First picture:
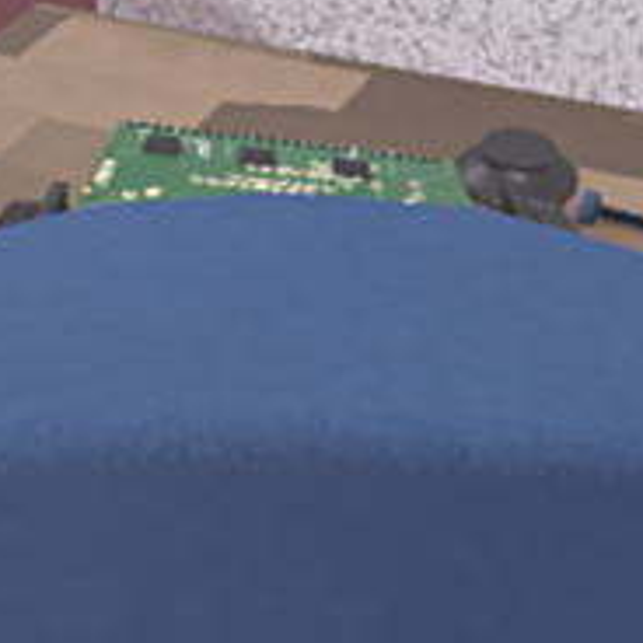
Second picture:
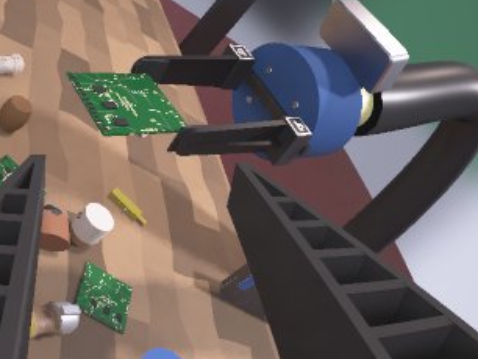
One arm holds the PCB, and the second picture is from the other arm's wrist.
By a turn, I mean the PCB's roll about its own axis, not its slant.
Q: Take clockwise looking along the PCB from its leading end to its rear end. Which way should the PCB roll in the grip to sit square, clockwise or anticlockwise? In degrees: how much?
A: 7° clockwise
